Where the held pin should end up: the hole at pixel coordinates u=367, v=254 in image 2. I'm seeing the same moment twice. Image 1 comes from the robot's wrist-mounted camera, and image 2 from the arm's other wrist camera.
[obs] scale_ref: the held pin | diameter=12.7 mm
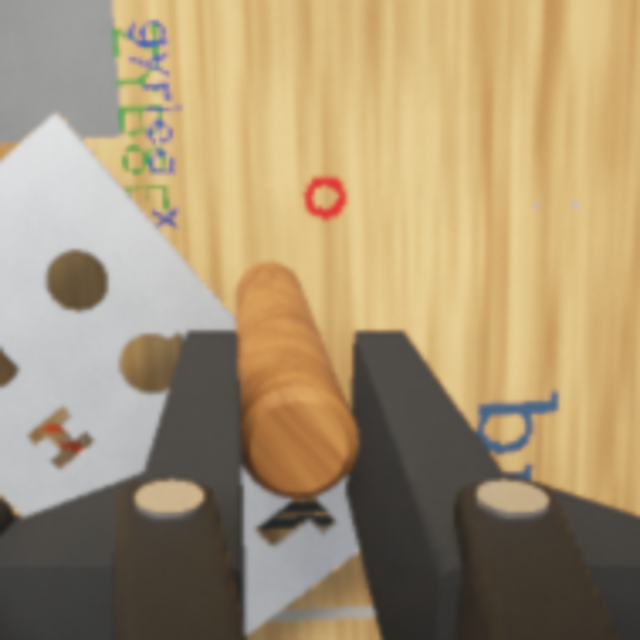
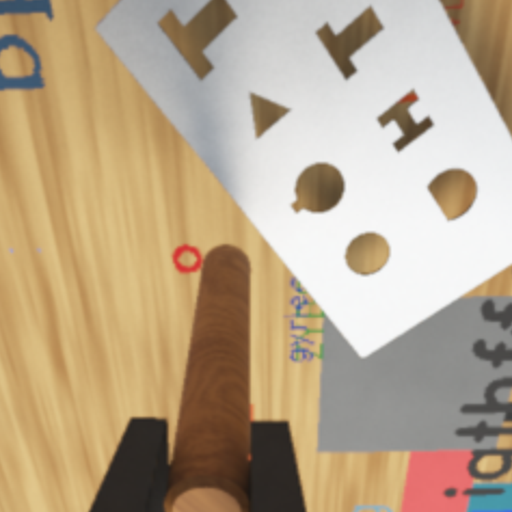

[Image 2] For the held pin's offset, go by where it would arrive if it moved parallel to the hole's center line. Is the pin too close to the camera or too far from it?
Too close

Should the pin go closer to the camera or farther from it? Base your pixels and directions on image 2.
Farther

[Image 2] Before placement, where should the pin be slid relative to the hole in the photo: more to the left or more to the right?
It should be slid more to the right.

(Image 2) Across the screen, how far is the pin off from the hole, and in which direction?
37.4 mm to the left

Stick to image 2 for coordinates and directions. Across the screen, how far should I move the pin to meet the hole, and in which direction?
37.4 mm to the right
